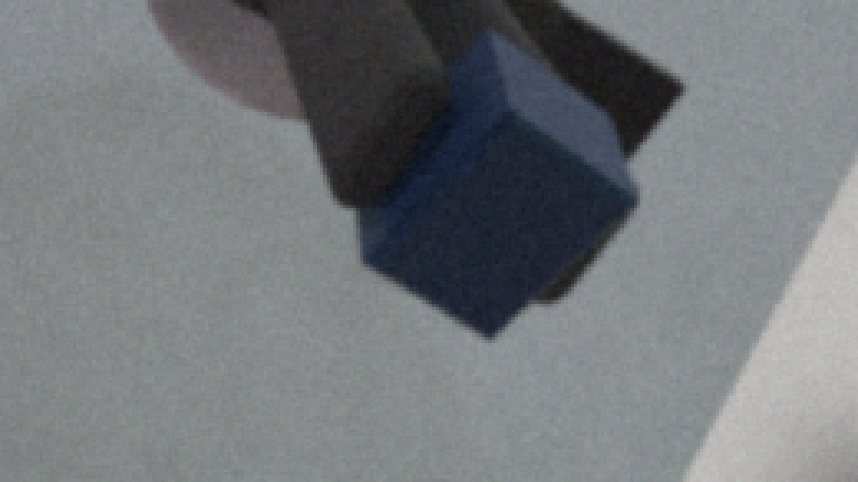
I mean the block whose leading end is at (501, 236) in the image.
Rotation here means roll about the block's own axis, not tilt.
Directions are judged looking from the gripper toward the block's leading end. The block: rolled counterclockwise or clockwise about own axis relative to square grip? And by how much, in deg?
5 degrees counterclockwise
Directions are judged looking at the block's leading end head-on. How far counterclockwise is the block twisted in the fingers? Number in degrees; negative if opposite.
-5
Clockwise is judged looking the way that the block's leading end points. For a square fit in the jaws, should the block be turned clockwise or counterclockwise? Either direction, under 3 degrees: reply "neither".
Clockwise
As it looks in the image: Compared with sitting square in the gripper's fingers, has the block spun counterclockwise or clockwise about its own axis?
Clockwise
